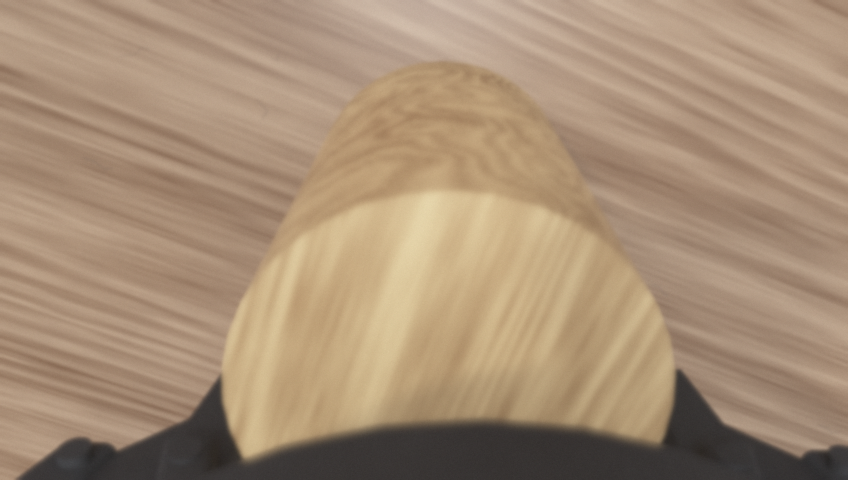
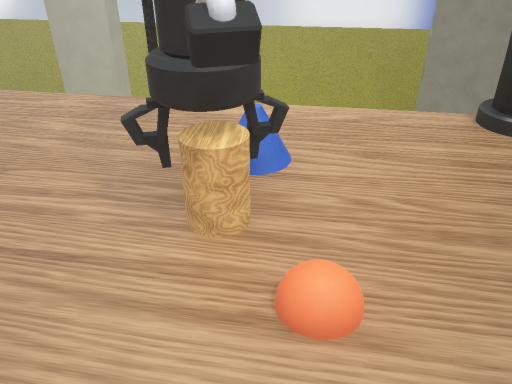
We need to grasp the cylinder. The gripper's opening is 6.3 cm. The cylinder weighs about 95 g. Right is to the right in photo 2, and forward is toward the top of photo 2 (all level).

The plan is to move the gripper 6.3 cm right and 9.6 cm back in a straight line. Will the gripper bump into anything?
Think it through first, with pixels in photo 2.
Path of the gripper's tip: (210, 160) to (297, 229)
Height above the table: 4.3 cm to 4.3 cm
After 1.9 cm, a finger hits the cylinder at (178, 137).
Answer: Yes
